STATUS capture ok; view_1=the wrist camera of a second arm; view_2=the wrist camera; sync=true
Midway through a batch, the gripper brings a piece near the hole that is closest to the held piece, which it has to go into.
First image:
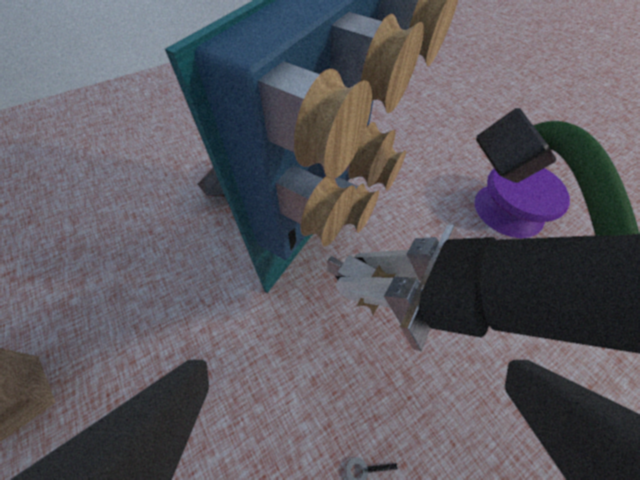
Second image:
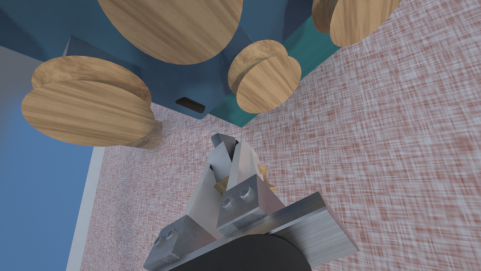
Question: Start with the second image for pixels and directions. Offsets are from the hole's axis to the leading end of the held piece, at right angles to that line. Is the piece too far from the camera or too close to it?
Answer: Too far from the camera, by 11.2 mm.
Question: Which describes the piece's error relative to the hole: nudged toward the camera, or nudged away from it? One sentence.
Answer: It's nudged away from the camera.
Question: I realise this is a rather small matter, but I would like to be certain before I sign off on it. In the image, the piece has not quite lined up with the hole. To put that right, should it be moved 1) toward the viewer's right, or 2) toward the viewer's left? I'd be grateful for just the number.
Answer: 2
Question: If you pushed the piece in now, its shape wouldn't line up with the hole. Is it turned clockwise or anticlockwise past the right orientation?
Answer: It's turned anticlockwise past it.
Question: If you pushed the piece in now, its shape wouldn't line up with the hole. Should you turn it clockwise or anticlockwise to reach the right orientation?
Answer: Turn it clockwise.
